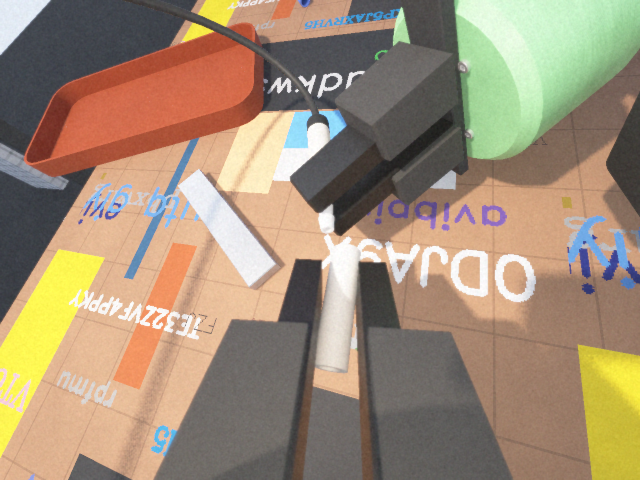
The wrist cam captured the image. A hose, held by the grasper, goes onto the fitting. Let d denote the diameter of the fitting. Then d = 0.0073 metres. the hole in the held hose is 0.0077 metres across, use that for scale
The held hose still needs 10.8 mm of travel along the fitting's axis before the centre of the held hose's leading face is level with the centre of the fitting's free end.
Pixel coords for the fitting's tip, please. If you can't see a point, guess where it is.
(327,229)
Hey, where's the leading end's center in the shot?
(346,251)
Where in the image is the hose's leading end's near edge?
(346,243)
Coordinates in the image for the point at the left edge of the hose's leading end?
(332,249)
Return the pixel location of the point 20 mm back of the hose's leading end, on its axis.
(340,295)
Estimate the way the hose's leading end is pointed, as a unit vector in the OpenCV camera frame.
[0.18, -0.83, 0.54]
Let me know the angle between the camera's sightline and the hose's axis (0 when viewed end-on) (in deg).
59 degrees
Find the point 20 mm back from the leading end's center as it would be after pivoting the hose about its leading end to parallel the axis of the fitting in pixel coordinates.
(352,296)
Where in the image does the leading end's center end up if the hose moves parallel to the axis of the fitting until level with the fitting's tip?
(343,230)
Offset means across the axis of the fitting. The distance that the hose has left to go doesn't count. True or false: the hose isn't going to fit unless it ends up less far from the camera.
True
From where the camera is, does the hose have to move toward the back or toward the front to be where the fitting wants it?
front
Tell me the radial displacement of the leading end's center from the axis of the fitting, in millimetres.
7.5 mm
